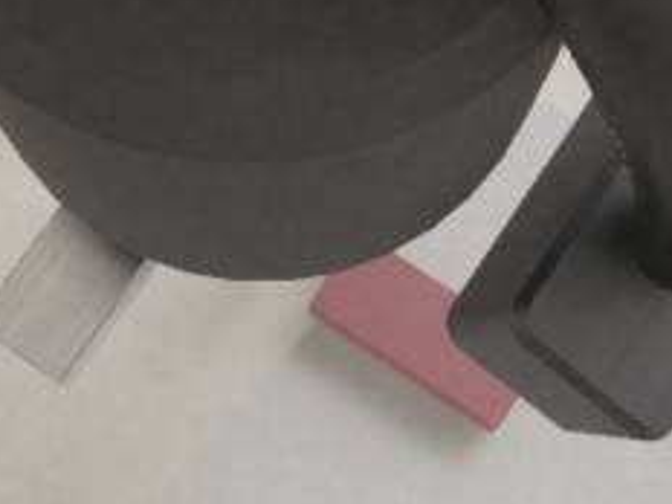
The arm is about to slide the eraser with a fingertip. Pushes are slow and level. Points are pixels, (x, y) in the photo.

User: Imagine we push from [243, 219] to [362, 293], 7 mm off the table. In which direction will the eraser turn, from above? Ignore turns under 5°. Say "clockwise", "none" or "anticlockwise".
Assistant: none
